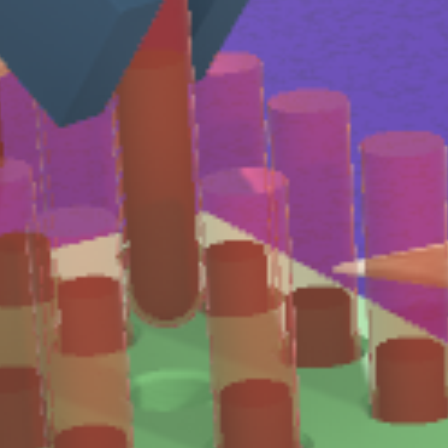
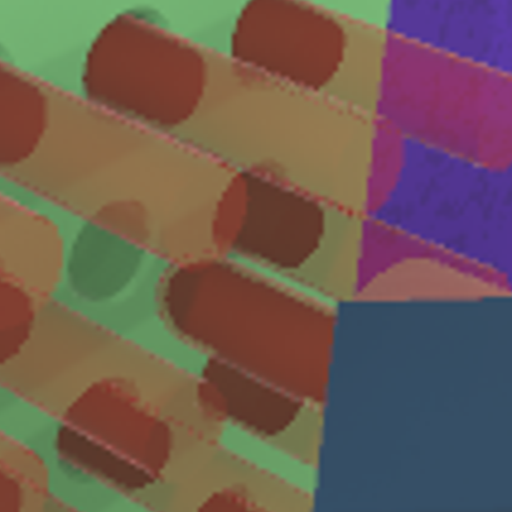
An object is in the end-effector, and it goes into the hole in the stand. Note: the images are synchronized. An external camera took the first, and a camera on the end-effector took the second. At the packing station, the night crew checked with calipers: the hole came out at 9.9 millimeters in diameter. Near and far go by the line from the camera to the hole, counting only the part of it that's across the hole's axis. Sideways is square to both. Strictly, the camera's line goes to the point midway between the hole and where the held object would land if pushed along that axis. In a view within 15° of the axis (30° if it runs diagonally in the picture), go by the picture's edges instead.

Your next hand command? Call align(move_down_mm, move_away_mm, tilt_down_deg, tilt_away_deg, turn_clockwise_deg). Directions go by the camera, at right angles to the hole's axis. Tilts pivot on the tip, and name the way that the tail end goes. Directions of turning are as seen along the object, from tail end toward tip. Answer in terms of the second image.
align(0.1, 0.0, 0, 0, 0)
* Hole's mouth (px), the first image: (171, 389)
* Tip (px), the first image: (168, 324)
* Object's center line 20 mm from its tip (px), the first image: (155, 146)
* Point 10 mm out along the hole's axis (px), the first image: (165, 303)
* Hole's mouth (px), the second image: (113, 255)
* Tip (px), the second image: (170, 282)
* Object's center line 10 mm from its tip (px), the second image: (250, 322)
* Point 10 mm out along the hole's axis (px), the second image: (189, 293)
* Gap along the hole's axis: 0.75 cm
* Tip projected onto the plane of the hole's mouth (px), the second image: (114, 254)
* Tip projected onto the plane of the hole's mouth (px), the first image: (172, 389)
